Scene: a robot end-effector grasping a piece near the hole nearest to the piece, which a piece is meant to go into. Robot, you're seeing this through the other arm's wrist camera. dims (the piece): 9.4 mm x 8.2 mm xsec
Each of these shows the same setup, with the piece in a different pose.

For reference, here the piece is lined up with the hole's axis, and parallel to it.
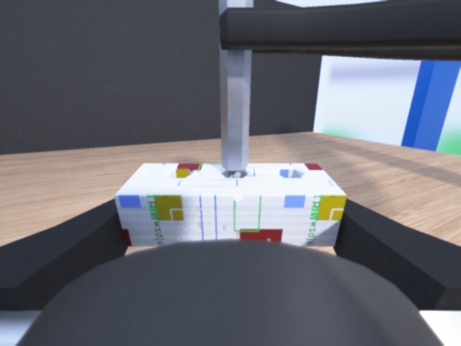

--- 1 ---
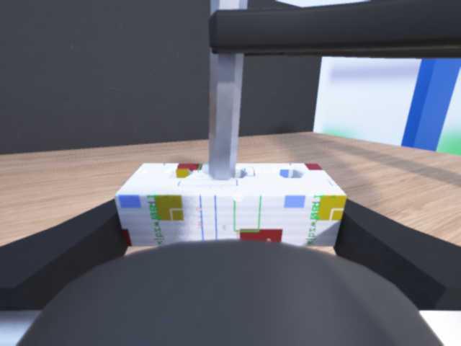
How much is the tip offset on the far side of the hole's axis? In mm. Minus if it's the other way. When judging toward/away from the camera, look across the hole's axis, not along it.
-4

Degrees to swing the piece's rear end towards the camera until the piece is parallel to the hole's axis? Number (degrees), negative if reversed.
0.0

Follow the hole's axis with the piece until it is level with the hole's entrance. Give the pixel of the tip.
(221, 176)

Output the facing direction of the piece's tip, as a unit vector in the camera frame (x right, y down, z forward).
[-0.05, 0.91, 0.42]

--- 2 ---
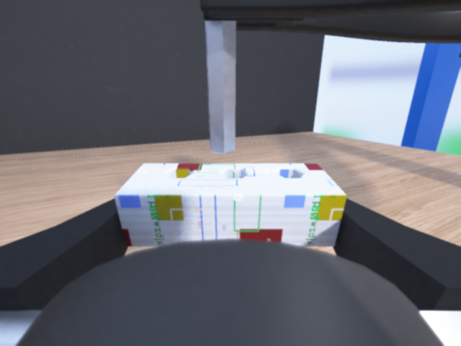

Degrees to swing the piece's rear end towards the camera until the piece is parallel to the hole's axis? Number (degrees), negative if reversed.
0.0

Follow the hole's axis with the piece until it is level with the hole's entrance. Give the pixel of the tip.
(222, 172)

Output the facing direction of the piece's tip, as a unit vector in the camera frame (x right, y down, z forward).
[0.00, 0.91, 0.42]

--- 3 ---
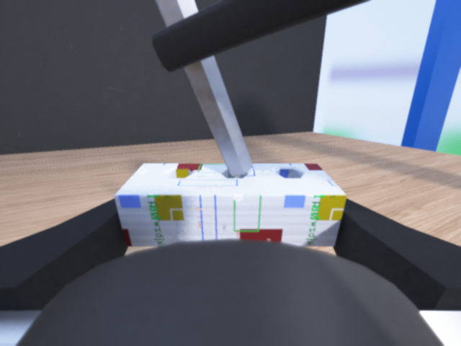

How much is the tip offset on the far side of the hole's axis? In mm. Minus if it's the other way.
-2

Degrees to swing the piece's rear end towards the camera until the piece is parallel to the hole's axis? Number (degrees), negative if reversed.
-8.6

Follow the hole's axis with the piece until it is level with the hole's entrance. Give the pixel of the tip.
(240, 174)

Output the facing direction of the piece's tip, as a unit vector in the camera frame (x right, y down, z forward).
[0.34, 0.79, 0.51]

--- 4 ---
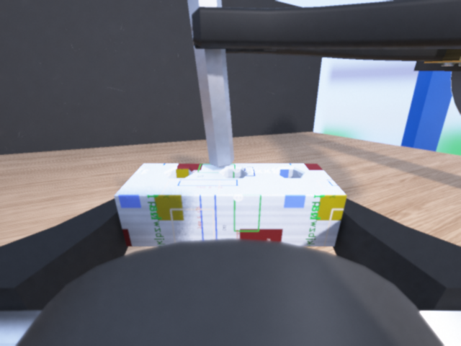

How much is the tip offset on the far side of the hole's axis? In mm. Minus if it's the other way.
3

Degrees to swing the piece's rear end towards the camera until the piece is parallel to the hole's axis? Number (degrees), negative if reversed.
-1.7

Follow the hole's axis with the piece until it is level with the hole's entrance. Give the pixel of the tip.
(222, 169)

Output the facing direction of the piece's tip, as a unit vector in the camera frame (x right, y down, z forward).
[0.08, 0.89, 0.44]
